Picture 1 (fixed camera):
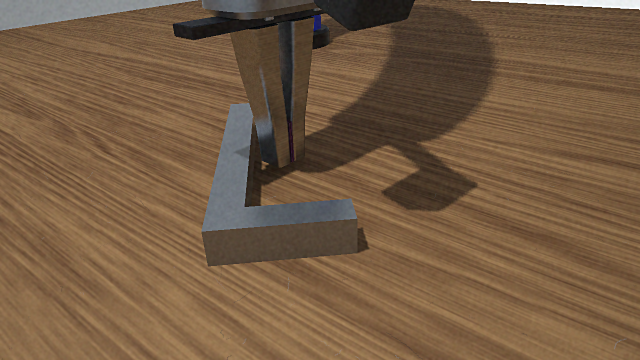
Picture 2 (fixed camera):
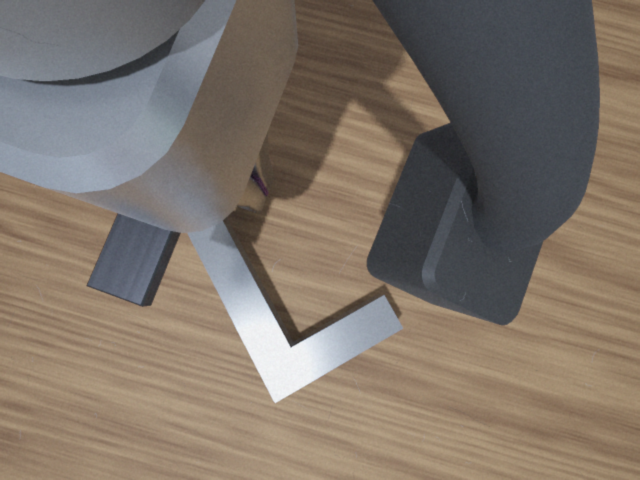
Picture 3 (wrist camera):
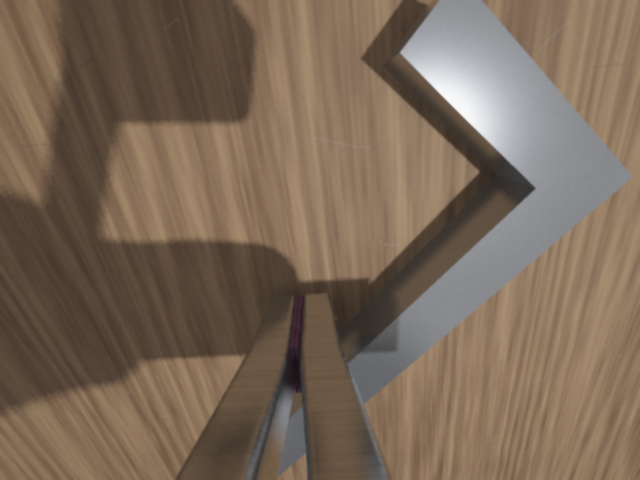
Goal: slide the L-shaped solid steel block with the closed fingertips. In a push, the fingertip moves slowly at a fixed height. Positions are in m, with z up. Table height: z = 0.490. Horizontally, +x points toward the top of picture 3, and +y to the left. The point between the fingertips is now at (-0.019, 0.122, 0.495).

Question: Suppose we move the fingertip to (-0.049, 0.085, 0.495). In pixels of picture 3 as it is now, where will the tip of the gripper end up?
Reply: (393, 374)

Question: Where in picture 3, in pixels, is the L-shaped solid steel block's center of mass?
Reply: (399, 295)

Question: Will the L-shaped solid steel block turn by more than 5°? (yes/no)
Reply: yes
